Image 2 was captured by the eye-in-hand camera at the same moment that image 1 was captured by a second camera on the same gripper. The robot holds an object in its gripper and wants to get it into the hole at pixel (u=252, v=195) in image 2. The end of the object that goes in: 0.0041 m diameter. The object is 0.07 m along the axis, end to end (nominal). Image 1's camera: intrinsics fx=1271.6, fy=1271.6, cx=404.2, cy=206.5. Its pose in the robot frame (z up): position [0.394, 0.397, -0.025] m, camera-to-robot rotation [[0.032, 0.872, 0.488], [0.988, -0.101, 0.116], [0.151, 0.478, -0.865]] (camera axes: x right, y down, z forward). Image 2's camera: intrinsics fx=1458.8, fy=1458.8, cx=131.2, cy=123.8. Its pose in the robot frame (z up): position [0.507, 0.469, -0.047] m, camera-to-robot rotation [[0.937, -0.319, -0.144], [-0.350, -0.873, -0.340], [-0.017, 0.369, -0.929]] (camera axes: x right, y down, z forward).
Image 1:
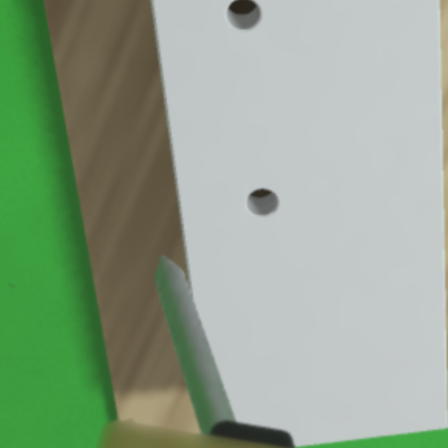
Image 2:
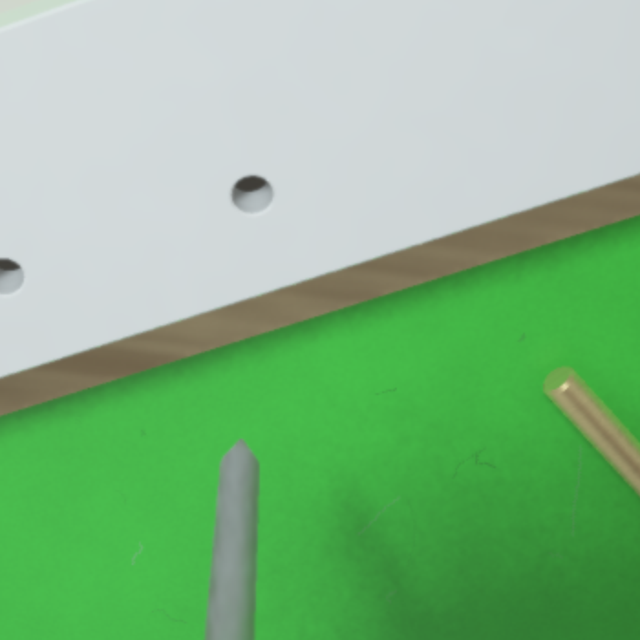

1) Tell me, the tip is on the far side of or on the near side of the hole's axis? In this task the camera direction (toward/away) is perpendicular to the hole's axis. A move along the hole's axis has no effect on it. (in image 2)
Far side
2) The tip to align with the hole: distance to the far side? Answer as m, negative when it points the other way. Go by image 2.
-0.016
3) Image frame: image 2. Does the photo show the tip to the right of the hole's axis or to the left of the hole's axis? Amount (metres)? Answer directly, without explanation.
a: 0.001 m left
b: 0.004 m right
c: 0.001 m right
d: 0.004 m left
d
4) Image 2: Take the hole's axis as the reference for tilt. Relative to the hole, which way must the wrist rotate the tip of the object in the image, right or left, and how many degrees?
Left, 3.6 degrees
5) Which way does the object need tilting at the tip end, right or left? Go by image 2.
Left
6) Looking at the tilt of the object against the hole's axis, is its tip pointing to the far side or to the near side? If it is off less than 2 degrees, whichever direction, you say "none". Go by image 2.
Far side
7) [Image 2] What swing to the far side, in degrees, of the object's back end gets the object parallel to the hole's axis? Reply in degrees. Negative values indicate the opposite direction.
9.1
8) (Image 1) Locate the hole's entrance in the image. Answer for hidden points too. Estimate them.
[262, 203]
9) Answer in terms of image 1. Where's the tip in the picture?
[162, 256]
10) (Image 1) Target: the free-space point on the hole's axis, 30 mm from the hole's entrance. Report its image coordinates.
[273, 305]
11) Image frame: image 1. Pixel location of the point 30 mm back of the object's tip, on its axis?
[201, 375]
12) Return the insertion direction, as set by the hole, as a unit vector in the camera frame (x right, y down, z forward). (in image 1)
[-0.15, -0.48, 0.87]
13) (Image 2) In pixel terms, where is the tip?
[241, 441]
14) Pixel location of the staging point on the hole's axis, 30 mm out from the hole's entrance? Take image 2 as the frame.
[270, 320]
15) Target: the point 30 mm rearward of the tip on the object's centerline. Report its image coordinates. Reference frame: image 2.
[232, 594]
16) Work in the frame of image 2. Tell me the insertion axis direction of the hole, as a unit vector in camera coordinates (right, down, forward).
[0.02, -0.37, 0.93]
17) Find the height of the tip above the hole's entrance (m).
0.027 m
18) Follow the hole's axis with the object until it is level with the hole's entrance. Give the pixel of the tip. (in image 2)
[229, 316]
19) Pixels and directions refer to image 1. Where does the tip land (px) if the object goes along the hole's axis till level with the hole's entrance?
[164, 168]
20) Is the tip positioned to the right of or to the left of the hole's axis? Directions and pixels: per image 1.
Left
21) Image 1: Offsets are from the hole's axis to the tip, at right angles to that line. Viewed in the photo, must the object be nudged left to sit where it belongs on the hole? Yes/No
No
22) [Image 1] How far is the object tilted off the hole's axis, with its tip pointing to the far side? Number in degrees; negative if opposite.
2.1
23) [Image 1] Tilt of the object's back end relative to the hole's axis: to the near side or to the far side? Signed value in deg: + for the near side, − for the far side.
2.1
